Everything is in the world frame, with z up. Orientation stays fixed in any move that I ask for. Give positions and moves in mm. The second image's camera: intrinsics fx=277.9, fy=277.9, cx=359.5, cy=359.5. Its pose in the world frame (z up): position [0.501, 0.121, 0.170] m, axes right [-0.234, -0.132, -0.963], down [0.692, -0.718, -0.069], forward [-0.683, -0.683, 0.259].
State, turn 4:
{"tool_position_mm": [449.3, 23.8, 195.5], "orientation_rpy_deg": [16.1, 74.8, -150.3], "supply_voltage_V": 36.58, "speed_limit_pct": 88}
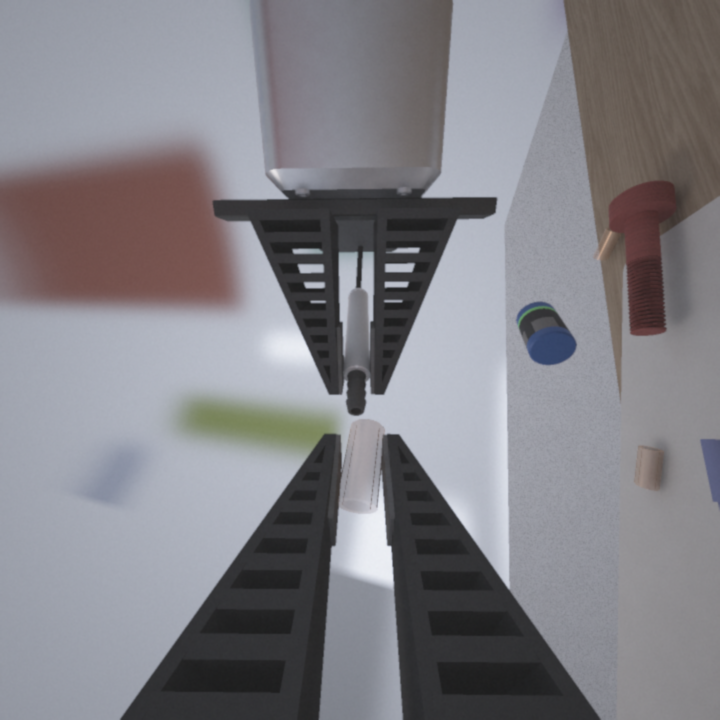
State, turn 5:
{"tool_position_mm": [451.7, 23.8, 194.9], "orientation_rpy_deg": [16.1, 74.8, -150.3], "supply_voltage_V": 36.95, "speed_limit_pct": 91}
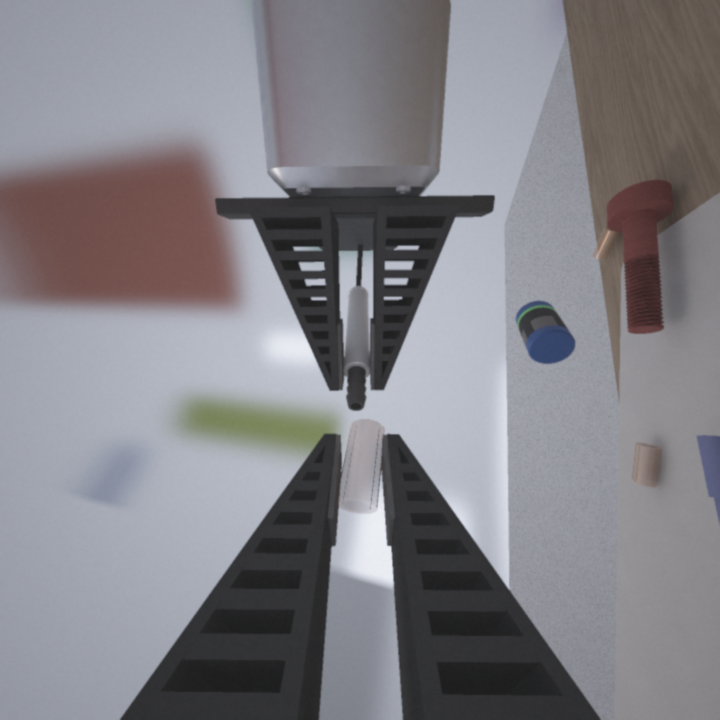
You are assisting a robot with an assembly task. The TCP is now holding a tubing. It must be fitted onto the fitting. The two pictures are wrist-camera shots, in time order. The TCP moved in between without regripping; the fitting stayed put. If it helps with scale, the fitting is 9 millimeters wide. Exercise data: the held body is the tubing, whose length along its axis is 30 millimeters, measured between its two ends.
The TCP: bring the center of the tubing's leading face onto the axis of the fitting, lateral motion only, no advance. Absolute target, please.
[452.8, 25.8, 199.4]
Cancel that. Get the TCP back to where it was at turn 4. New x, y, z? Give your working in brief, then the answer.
Now at [451.7, 23.8, 194.9]
Move by [-2.4, 0.0, 0.6]
x: 451.7 - 2.4 = 449.3
y: 23.8 + 0.0 = 23.8
z: 194.9 + 0.6 = 195.5
=> [449.3, 23.8, 195.5]
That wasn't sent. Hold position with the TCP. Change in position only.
[0.0, 0.0, 0.0]
